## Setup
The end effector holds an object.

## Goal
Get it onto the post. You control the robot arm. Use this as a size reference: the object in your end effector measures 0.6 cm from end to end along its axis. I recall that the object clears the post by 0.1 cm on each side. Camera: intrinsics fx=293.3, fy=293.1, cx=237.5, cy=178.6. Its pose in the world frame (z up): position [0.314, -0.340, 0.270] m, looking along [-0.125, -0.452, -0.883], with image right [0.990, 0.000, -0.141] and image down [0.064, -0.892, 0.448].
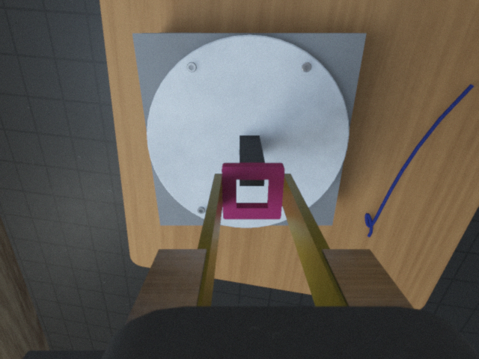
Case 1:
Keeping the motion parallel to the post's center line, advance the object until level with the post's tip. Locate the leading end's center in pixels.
(250, 174)
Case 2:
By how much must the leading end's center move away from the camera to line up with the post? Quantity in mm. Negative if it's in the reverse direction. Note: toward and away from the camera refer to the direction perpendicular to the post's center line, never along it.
0.6
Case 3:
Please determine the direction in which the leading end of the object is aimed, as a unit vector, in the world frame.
[-0.14, 0.00, -0.99]
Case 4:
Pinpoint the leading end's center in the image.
(252, 189)
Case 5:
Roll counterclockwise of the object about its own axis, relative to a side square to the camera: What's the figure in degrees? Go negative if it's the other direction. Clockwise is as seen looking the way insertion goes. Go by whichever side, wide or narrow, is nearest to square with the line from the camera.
-5.6
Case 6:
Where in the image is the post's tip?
(252, 175)
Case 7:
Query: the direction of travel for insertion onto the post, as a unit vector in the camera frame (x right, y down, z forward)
[0.00, -0.45, 0.89]
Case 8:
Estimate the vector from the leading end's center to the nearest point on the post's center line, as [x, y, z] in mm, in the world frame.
[0.8, -0.5, -0.1]
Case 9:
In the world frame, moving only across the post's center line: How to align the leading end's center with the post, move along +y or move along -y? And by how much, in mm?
-y, 0.5 mm
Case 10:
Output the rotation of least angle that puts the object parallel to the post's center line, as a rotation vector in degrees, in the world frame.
[0, 0, 0]
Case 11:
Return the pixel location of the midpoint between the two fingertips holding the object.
(252, 188)
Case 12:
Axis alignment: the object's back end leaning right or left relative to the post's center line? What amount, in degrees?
Left, 0.1°
